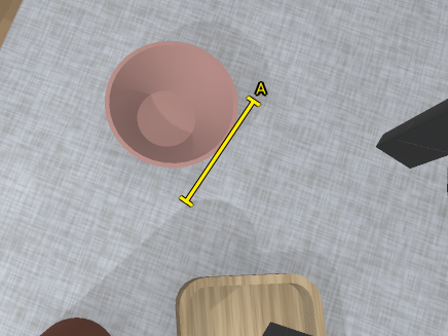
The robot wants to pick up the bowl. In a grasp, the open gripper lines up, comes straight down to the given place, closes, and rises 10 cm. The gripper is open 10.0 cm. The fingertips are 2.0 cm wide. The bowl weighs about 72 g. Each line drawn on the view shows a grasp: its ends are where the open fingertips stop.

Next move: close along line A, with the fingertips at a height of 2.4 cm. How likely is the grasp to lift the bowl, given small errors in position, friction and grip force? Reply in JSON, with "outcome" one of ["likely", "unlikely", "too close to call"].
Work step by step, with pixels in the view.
Open fingertips: (186, 201) and (253, 101)
Way in: clear.
The fingers overlap it by 1.9 cm from their tips.
They meet a corner or a slope.
That's too steep for friction to hold.
Answer: {"outcome": "unlikely"}
